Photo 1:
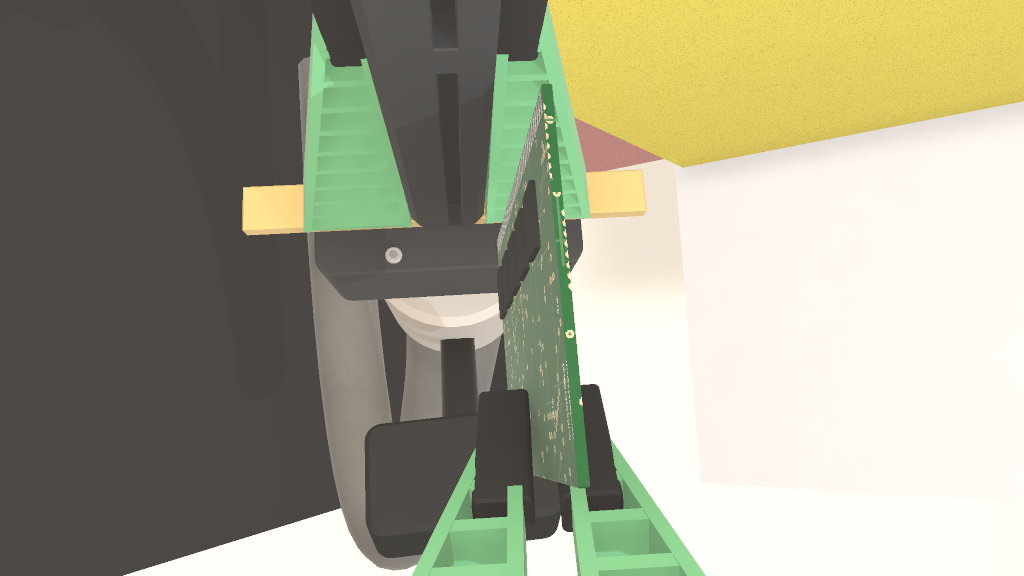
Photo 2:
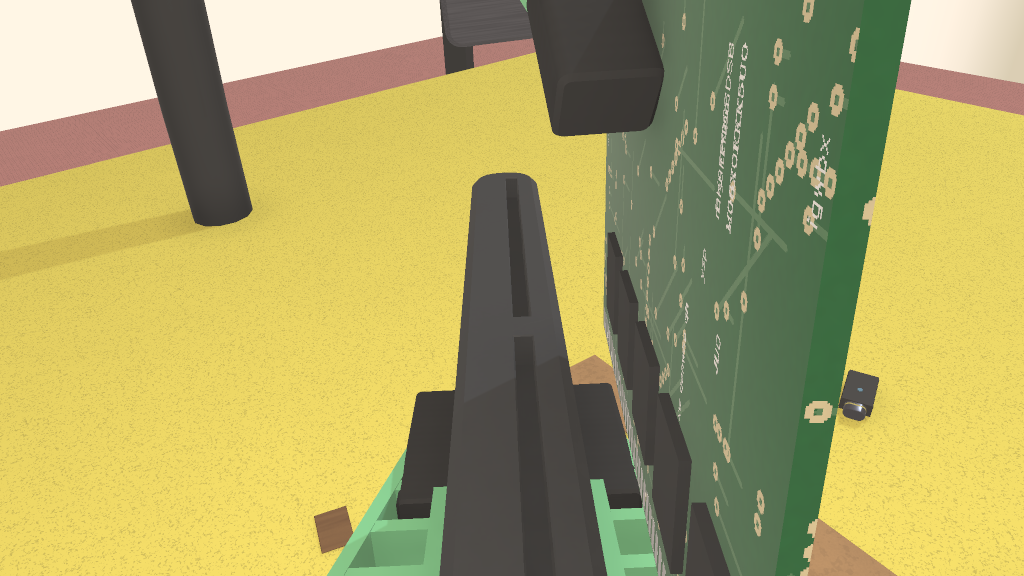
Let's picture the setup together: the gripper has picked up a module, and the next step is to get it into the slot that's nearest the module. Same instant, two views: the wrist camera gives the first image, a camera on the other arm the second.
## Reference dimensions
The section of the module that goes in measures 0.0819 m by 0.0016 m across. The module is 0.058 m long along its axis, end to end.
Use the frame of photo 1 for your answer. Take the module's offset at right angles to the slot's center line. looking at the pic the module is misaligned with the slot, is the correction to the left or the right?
to the left
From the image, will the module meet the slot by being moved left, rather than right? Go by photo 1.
Yes
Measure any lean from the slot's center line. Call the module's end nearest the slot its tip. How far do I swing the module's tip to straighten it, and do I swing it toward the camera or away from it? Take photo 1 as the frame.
2°, toward the camera
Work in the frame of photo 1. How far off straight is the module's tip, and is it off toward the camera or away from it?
2°, away from the camera
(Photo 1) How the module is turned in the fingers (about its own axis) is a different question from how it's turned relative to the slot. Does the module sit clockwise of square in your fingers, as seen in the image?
Yes
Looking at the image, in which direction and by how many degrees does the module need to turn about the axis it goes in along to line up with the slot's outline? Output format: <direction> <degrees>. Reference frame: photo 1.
counterclockwise 2
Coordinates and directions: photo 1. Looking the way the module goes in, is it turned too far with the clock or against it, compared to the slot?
With it
